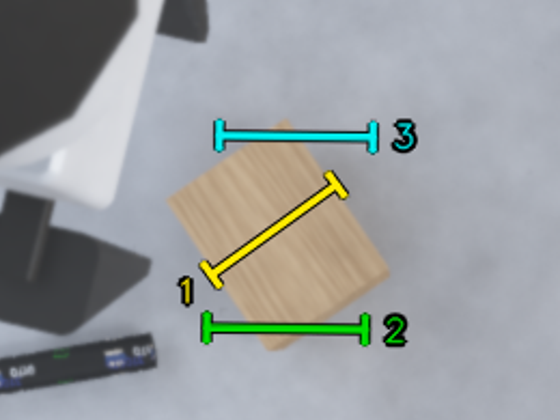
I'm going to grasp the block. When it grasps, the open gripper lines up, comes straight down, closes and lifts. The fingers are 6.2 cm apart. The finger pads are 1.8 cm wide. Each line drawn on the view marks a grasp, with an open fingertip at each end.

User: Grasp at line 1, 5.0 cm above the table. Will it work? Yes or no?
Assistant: Yes
